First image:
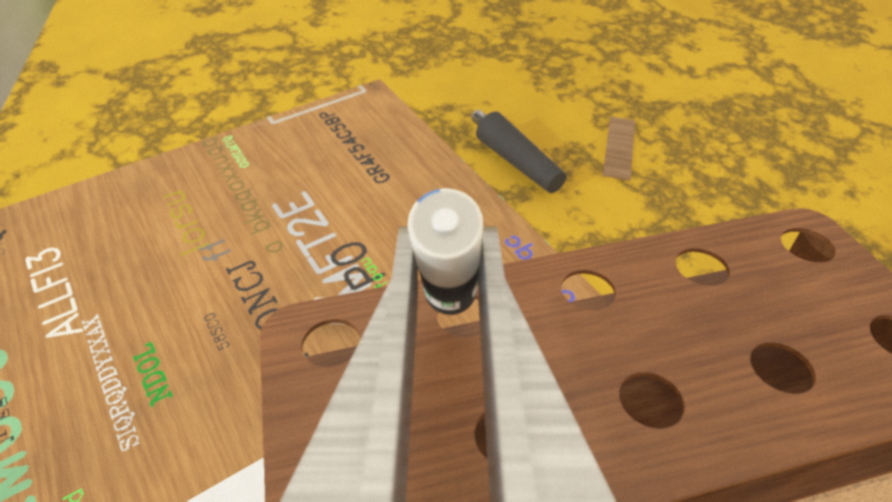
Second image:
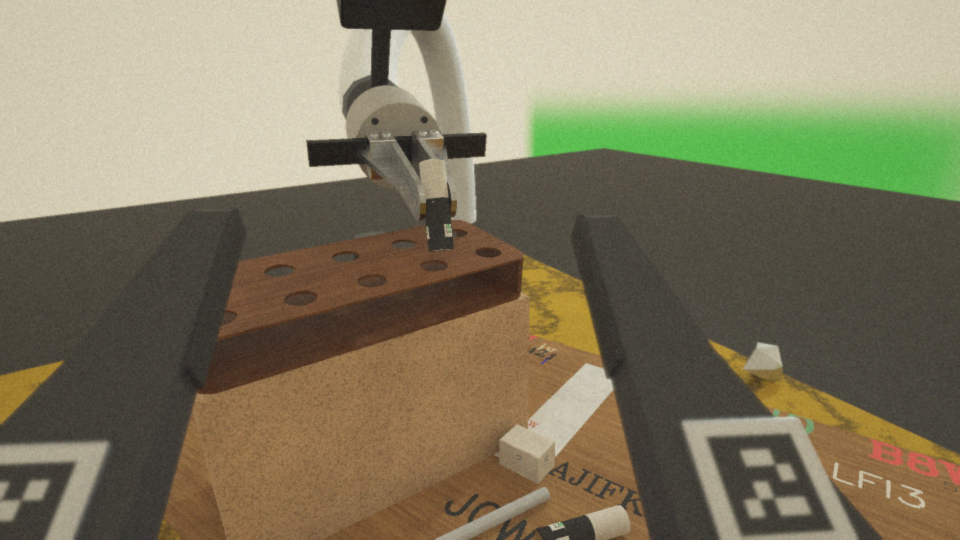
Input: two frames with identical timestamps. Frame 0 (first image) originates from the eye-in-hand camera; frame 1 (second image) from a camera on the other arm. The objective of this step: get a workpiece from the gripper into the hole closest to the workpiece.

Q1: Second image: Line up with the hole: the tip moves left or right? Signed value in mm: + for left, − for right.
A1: 4.2

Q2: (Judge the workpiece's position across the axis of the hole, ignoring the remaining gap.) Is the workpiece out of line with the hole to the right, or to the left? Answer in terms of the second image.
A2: right

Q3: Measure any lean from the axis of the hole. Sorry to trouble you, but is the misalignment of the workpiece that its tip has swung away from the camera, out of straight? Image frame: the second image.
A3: No

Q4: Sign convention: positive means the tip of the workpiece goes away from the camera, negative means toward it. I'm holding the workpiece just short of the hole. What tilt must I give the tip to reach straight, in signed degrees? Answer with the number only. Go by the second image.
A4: 26

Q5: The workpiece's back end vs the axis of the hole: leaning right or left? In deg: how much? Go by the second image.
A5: left, 6°

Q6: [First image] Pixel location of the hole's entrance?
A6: (465,314)

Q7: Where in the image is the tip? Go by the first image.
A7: (450,289)

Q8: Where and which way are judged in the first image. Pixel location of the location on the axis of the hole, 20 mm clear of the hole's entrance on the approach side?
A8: (466,265)

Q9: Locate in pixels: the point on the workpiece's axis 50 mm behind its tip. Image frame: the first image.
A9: (445,222)

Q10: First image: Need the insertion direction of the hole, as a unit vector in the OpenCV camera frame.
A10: [0.00, 0.72, 0.70]

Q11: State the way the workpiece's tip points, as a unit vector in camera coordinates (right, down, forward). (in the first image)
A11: [0.02, 0.33, 0.94]

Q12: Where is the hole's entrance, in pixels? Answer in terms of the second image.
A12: (434,265)

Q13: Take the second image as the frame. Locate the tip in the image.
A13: (441,250)

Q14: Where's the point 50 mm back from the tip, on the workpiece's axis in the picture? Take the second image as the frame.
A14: (431,161)

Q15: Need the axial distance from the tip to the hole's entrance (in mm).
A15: 9.2 mm

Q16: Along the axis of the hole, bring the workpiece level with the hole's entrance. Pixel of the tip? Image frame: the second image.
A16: (441,265)

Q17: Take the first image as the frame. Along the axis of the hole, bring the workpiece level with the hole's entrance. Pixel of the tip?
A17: (450,311)

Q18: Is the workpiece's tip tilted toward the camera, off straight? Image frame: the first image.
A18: No.

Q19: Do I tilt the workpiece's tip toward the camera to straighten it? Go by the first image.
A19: Yes.
